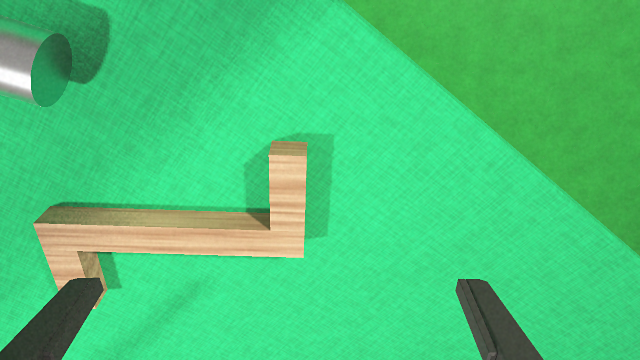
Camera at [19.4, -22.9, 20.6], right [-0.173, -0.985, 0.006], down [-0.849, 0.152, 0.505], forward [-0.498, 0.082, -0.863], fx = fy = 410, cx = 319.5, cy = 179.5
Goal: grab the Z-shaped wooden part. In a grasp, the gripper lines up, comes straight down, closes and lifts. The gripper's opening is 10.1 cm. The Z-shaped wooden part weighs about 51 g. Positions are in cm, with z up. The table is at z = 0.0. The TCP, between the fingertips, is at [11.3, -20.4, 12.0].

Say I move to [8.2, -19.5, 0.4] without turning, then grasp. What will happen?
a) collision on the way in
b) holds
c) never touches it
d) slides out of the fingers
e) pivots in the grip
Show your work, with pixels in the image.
Open fingertips: [202, 176] and [380, 177]
Their height above the table: 0.4 cm
Way in: clear.
The fingers overlap it by 1.3 cm from their tips.
Width at the pads: 1.9 cm
Once gripped, the pads press on it head-on.
Weight: about 51 g
Center of mass: [176, 231], 7.7 cm horizontally from the middle of where it's gripped
The pads can hold that.
Answer: b
